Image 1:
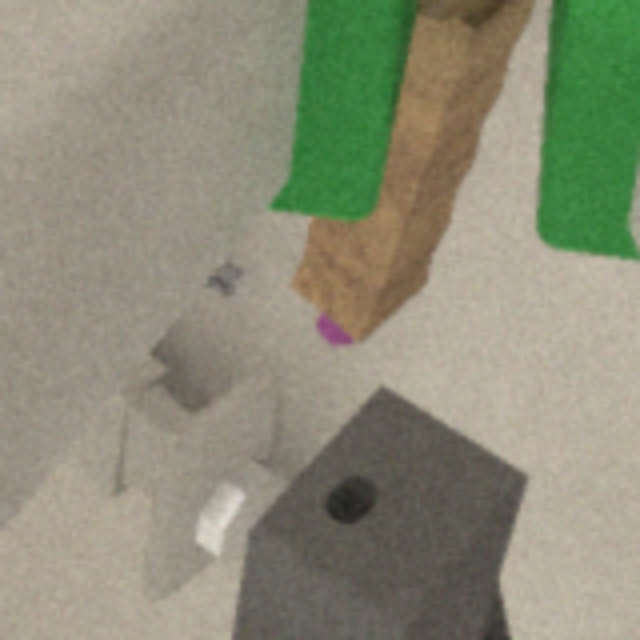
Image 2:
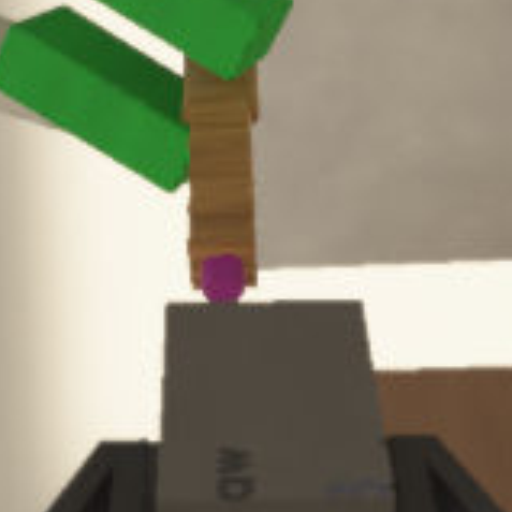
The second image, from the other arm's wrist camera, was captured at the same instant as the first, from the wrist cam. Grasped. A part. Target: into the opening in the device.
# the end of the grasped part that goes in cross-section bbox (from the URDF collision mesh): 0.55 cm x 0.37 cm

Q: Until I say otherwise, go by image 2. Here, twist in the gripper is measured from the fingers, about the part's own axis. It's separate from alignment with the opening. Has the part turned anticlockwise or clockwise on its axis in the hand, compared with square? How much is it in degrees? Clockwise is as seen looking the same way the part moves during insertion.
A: 31 degrees clockwise

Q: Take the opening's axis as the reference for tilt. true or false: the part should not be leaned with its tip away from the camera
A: true

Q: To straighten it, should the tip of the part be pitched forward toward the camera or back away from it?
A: The tip should be pitched forward toward the camera.

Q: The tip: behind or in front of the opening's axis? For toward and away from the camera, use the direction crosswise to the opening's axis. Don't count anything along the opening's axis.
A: Behind

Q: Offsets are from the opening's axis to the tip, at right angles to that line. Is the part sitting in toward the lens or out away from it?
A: out
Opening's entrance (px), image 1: [352, 499]
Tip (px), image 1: [344, 323]
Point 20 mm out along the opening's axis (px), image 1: [381, 361]
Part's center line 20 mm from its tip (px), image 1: [398, 173]
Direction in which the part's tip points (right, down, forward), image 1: [-0.23, 0.67, 0.70]
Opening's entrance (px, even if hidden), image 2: [241, 382]
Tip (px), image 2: [223, 291]
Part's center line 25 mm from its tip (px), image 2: [221, 182]
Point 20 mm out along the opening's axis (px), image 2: [238, 289]
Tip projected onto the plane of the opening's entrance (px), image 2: [225, 404]
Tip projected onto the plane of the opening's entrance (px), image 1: [312, 495]

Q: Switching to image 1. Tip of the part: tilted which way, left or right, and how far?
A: 6° to the left
